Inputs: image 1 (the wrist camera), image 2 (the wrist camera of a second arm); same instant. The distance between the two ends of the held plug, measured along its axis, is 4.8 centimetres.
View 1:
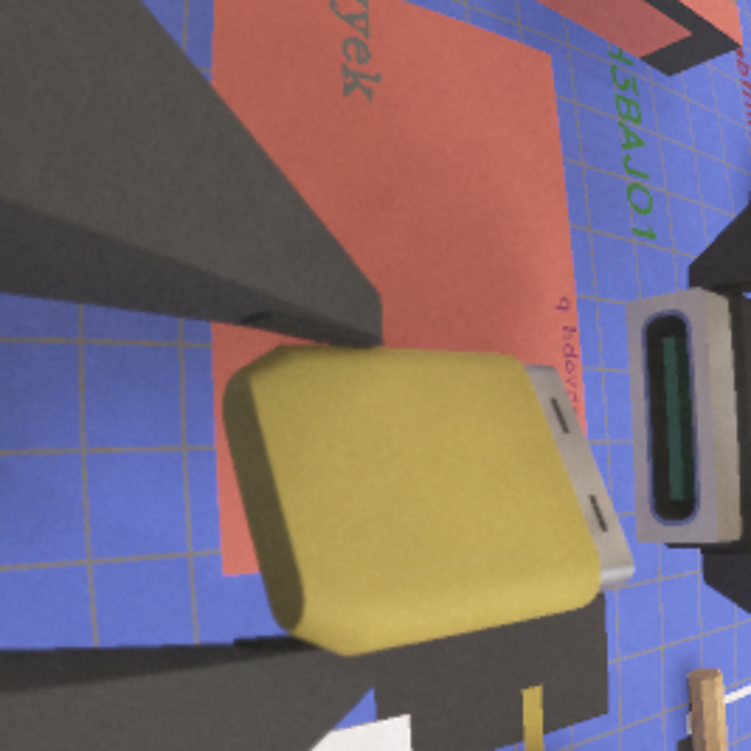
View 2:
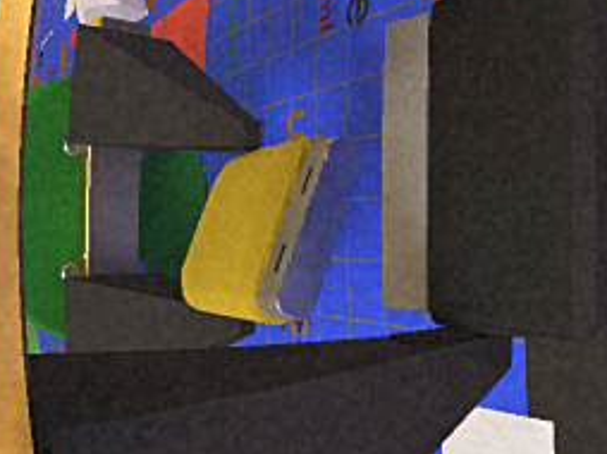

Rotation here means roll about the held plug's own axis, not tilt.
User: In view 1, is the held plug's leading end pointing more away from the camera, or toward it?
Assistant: Away

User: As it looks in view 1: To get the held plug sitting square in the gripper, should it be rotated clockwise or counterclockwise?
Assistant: Clockwise

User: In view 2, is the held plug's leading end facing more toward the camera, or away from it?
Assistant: Toward
